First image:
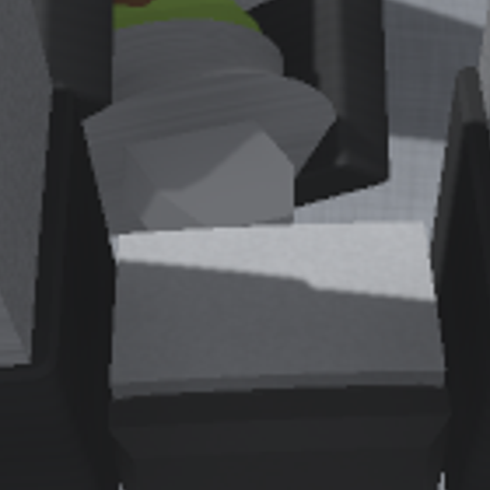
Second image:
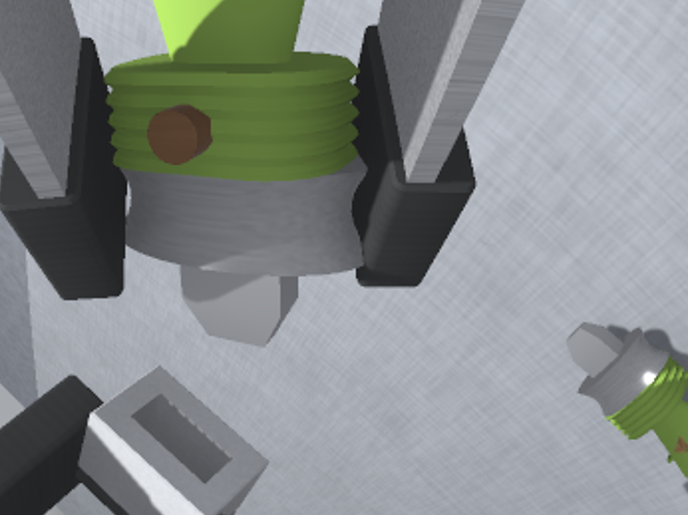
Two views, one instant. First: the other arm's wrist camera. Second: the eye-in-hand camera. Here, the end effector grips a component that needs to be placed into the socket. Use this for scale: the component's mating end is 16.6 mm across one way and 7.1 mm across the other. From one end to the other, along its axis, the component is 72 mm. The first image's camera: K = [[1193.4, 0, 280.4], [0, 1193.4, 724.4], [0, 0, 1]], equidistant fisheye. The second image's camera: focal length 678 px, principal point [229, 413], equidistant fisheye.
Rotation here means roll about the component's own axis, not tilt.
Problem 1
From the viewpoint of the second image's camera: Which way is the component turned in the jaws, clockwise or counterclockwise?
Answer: clockwise
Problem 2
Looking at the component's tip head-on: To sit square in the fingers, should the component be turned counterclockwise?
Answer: no
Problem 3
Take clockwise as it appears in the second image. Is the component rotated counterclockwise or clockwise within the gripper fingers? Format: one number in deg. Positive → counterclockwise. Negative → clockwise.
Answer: -27
